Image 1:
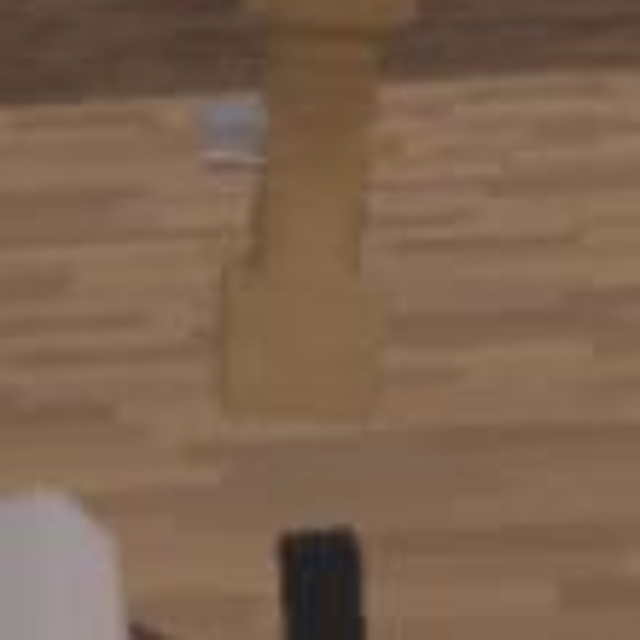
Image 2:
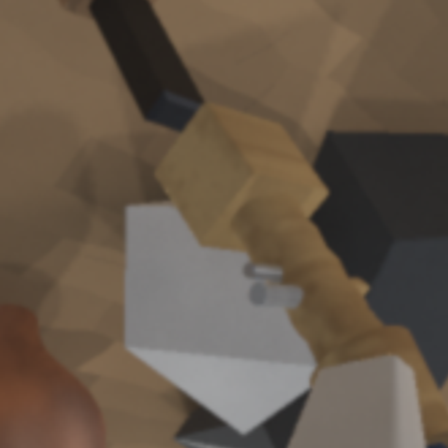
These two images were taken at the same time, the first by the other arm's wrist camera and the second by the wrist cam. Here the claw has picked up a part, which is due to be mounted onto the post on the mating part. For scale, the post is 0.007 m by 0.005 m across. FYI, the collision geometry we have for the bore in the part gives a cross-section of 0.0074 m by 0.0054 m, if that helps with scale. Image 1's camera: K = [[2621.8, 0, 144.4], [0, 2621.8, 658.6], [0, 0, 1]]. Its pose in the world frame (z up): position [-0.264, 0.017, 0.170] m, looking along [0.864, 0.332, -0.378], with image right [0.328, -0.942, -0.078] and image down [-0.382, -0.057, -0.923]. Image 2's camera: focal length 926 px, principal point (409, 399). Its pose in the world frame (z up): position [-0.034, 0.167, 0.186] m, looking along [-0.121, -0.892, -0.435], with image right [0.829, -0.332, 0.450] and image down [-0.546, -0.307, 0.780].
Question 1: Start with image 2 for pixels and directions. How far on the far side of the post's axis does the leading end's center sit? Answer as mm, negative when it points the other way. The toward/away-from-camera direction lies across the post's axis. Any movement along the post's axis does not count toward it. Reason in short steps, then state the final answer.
Image 2: leading end at (218, 148), post at (178, 117)
Image 1: leading end at (290, 401), post at (318, 536)
Let g be the gap along the axis, d the offset away from image 2's camera, and s the offset to the right in image 2
s ≈ 2.7 mm
In image 2 it looks 5.2 mm out along the axis: 0.68 g + 0.73 d - 0.01 s = 5.2
In image 1 it looks 12.1 mm out along the axis: 0.94 g - 0.16 d + 0.3 s = 12.1
Solving: g = 11.4 mm, d = -3.5 mm
So: -3.5
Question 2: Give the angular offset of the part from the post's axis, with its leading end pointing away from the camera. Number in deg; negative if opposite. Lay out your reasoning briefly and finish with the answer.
If it were straight, the part would be seen about 46° from end-on
It's seen about 53° from end-on
Its back end leans 53 - 46 = 7° farther from the camera, so its leading end points closer to the camera
So: -7
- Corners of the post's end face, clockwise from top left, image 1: (284, 532), (346, 526), (352, 539), (289, 545)
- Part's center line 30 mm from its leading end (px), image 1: (323, 59)
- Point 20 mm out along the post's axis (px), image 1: (306, 317)
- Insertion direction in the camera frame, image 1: [0.08, 0.92, 0.38]
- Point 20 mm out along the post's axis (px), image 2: (234, 223)
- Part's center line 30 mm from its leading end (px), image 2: (344, 335)
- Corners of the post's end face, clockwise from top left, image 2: (167, 99), (202, 113), (188, 133), (153, 121)
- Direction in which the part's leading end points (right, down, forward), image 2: [-0.53, -0.79, 0.31]
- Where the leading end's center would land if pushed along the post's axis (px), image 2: (186, 88)
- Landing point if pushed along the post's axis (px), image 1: (297, 522)
